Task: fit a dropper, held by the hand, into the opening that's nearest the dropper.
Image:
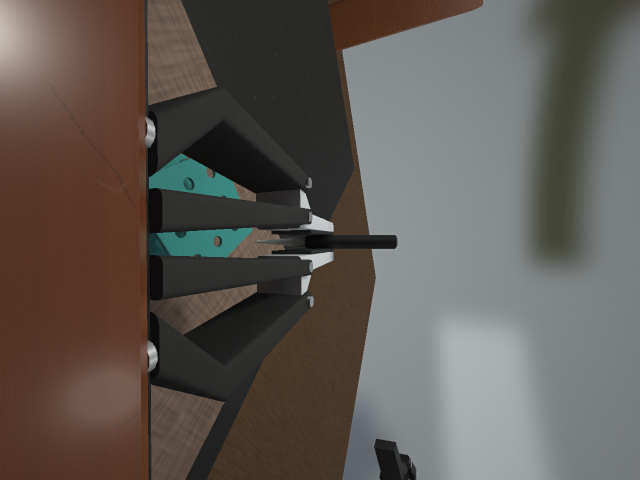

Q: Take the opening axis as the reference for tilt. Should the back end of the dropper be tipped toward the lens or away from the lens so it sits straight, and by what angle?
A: Toward the lens, 15°
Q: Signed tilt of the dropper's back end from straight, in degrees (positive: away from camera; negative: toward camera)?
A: +15°
